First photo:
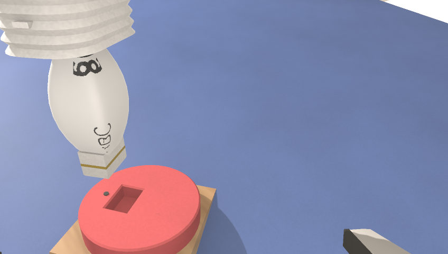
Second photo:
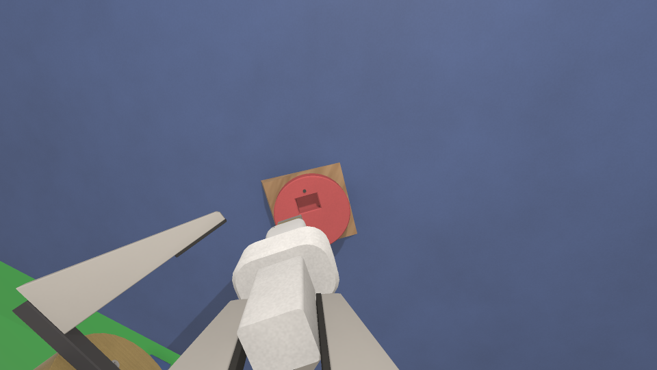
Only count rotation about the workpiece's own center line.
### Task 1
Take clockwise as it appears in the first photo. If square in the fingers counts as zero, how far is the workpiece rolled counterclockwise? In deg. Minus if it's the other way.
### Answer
+16.2

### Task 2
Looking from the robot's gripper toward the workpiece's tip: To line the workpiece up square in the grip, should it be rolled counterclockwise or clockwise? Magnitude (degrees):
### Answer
16.2 degrees clockwise
